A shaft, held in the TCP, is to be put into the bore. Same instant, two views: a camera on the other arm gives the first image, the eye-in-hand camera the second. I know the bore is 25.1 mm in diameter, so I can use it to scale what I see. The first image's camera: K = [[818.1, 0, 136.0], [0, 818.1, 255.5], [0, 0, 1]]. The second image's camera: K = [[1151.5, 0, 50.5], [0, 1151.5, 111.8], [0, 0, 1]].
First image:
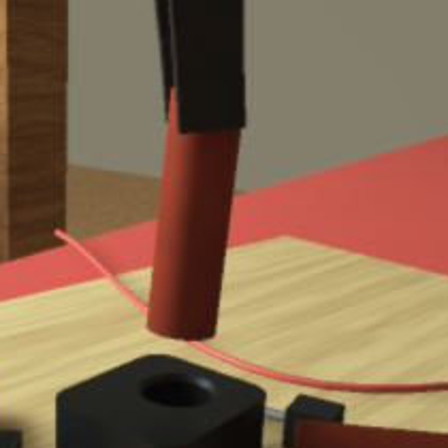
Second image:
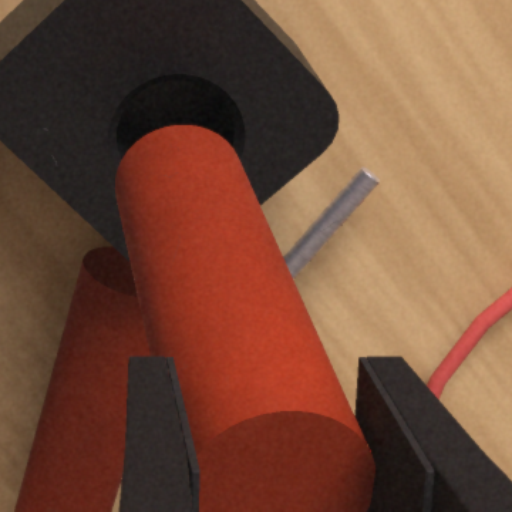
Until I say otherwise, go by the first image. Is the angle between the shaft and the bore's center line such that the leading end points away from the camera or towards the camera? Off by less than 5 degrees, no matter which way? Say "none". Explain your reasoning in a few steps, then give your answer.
If it were straight, the shaft would be seen about 70° from end-on
It's seen about 73° from end-on
Its tail end leans 73 - 70 = 3° away from the camera, so its leading end points towards the camera
Answer: none
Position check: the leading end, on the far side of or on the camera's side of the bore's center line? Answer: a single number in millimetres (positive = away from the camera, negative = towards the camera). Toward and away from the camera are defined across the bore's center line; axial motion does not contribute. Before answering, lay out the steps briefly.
The first image: leading end at [180, 330], bore at [178, 389]
The second image: leading end at [178, 183], bore at [176, 139]
Let g be the gap along the axis, d the offset away from the first image's camera, and s the offset to the right in the first image
s ≈ -0.1 mm
In the first image it looks 20.8 mm out along the axis: 0.91 g + 0.42 d = 20.8
In the second image it looks -1.7 mm across the axis (right is positive): 0.9 d - 0.43 s = -1.7
Solving: g = 23.8 mm, d = -1.9 mm
Answer: -1.9
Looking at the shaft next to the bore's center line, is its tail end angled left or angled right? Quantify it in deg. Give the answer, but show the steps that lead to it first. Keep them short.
Leading end at [180, 330]
50 mm back along its center line: [197, 189]
If it were straight, that would be at [188, 189]
The difference has a component of 9.1 px right
At about 2.97 px/mm, that's 9.1 / 2.97 = 3.1 mm
Its tail end leans asin(3.1 / 50) = 4° that way, so its leading end points left
Answer: 4 degrees right
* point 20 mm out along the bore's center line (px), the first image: [180, 337]
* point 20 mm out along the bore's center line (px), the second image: [186, 177]
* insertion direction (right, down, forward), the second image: [0.00, -0.35, 0.94]
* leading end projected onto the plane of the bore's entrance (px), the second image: [167, 137]
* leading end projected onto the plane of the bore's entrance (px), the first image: [177, 392]
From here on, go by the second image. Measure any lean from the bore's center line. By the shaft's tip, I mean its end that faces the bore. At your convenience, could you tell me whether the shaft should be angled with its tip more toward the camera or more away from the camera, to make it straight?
Away
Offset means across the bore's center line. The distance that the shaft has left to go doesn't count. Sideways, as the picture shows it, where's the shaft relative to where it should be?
Too far left
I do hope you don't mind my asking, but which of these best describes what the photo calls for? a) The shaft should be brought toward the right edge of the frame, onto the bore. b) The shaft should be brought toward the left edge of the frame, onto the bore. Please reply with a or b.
a
